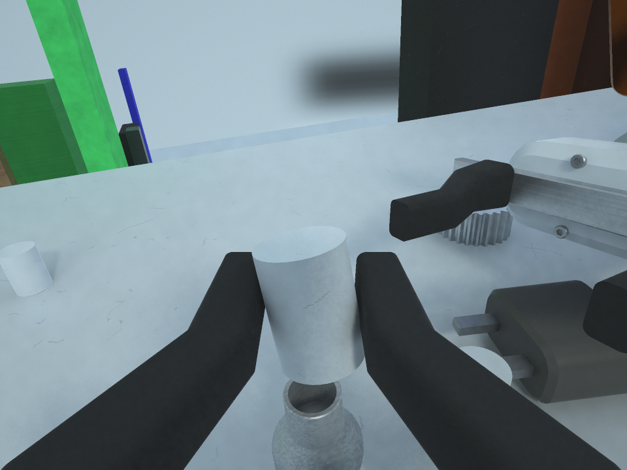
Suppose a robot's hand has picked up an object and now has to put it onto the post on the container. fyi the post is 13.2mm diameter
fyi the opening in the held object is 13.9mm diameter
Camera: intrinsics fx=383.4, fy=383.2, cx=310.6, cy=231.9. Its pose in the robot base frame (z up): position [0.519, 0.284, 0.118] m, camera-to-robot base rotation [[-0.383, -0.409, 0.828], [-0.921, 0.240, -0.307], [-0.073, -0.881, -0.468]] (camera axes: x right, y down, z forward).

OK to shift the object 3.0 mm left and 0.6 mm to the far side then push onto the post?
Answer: Not yet. Swing the object's top 6° right and 10° to the near side, pivoting on its leading end. Then make that move, and slide it straight on.
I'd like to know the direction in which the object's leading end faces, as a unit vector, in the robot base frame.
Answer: [-0.20, -0.04, -0.98]
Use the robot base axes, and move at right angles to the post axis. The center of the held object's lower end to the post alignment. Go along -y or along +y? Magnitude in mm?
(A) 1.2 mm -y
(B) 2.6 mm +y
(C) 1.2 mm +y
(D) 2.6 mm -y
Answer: B
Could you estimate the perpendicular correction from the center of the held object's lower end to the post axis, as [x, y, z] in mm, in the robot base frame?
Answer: [1.5, 2.6, 0.0]
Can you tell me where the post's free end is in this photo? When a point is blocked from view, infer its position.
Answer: [312, 391]
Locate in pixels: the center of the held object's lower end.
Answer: [322, 355]
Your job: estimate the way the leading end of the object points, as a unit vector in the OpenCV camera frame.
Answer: [0.19, 0.93, 0.31]
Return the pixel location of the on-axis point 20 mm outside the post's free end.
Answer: [304, 322]
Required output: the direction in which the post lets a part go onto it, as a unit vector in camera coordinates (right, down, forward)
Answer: [0.07, 0.88, 0.47]
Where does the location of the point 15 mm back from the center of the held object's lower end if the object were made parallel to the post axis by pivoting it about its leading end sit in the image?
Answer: [318, 297]
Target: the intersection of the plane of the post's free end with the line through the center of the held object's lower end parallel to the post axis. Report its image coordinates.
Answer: [325, 392]
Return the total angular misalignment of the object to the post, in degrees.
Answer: 12
